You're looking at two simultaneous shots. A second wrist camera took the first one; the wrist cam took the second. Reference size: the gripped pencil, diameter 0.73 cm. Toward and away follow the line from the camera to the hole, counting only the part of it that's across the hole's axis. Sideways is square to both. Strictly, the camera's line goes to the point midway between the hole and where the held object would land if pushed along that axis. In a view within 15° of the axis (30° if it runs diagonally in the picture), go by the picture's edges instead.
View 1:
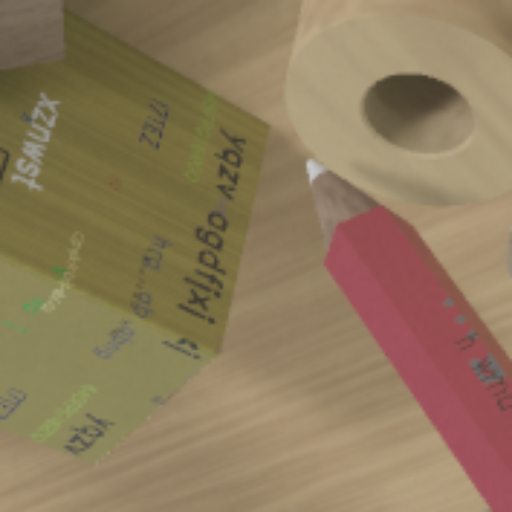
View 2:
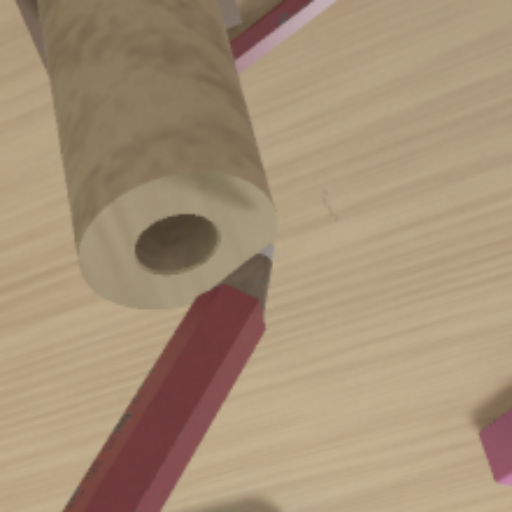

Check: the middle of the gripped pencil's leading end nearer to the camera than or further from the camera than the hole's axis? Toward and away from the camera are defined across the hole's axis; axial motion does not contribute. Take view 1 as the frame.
further
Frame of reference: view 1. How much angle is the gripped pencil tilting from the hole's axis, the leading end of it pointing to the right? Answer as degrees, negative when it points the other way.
-31
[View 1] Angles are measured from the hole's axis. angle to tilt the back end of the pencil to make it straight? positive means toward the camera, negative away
-13°
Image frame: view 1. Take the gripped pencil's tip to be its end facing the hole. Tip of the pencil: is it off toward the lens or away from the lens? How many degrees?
Away from the lens, 13°
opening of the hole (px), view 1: [419, 117]
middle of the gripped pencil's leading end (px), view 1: [311, 163]
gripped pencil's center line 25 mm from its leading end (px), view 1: [461, 376]
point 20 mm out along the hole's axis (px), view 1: [388, 320]
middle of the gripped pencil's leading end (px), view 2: [271, 246]
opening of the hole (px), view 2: [176, 245]
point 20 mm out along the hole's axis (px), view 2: [210, 402]
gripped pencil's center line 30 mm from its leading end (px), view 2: [143, 458]
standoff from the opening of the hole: 2 mm
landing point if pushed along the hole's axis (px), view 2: [266, 228]
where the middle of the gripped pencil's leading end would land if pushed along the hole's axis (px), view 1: [315, 140]
